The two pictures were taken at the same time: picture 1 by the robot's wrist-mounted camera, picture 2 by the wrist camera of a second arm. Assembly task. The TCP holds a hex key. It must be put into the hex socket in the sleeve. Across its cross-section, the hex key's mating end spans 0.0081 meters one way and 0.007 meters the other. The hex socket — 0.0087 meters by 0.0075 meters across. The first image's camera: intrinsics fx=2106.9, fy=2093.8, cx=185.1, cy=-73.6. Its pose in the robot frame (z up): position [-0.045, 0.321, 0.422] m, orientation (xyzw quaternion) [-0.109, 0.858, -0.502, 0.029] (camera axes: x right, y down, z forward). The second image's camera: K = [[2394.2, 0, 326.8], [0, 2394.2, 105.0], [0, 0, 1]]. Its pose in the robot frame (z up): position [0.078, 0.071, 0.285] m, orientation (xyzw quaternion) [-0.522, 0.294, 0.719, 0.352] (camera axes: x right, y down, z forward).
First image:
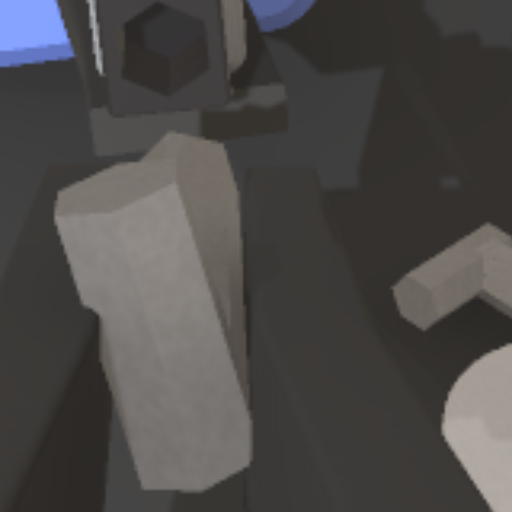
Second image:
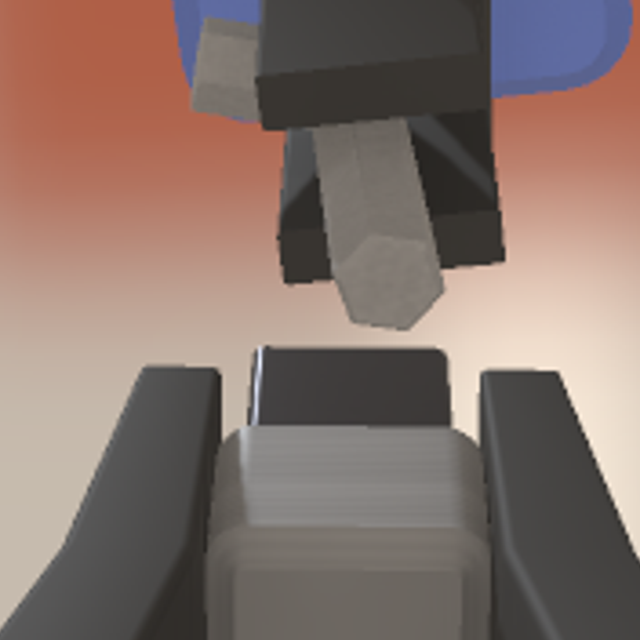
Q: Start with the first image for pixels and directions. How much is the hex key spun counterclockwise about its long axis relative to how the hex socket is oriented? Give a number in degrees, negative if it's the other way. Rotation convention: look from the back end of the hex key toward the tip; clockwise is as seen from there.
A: 10
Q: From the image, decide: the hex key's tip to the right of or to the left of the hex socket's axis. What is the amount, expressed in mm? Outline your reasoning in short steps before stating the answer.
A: Tip at [185, 178], hex socket at [162, 49]
Gap along the axis ≈ 21.5 mm
Pushed straight in, it lands at [186, 77]
Its miss has a component of 24.2 px right
Scale that way ≈ 11.86 px/mm
Offset = 24.2 / 11.86 = 2.0 mm
Answer: Right, 2.0 mm
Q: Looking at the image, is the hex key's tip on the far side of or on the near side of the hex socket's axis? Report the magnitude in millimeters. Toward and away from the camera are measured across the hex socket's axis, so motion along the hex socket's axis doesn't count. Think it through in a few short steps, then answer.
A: The first image: tip at [185, 178], hex socket at [162, 49]
The second image: tip at [389, 286], hex socket at [349, 420]
Let g be the gap along the axis, d the offset away from the first image's camera, and s the offset to the right in the first image
s ≈ 2.0 mm
In the first image it looks 9.6 mm out along the axis: 0.34 g + 0.94 d - 0.02 s = 9.6
In the second image it looks 9.3 mm out along the axis: 0.5 g + 0.12 d - 0.86 s = 9.3
Solving: g = 21.4 mm, d = 2.5 mm
Answer: Far side, 2.5 mm
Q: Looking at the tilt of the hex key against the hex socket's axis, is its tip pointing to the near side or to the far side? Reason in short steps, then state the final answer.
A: Tip at [185, 178]
30 mm back along its center line: [183, 341]
If it were straight, that would be at [182, 374]
The difference has a component of 31.9 px to the near side
At about 14.69 px/mm, that's 31.9 / 14.69 = 2.2 mm
Its back end leans asin(2.2 / 30) = 4° that way, so its tip points to the far side
Answer: Far side
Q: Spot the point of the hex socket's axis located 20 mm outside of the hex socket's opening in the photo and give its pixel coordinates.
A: [158, 139]
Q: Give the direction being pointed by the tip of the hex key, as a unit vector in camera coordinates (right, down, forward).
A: [0.00, -0.21, 0.98]
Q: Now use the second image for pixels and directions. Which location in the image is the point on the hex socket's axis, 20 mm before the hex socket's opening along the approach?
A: [351, 273]
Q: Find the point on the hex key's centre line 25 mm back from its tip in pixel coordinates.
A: [363, 145]
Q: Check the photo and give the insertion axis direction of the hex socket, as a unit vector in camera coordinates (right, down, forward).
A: [-0.01, 0.38, -0.92]
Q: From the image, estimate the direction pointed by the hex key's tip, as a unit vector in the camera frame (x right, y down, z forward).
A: [0.06, 0.38, -0.92]
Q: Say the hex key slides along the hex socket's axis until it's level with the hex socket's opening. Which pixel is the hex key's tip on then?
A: [393, 445]
